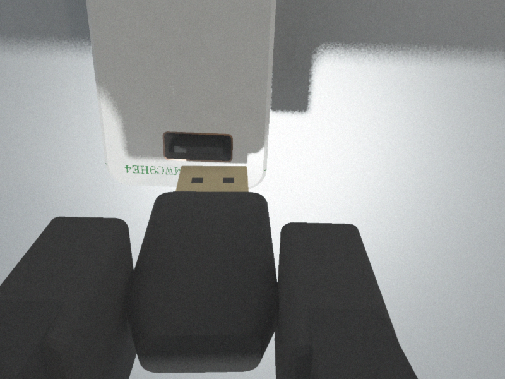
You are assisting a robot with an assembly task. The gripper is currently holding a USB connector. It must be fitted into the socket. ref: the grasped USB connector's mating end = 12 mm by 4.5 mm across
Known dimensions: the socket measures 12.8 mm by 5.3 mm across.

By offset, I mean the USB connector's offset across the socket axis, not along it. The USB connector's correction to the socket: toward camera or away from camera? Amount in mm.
Toward camera, 2.1 mm.
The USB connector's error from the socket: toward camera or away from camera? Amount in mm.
Away from camera, 2.1 mm.
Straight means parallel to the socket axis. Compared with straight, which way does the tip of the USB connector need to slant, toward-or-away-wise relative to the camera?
Away from the camera
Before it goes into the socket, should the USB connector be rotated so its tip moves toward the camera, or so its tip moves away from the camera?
It should be rotated so its tip moves away from the camera.
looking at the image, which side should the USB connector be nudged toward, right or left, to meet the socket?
left
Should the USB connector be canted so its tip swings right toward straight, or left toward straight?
Right
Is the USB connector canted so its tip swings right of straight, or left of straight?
Left
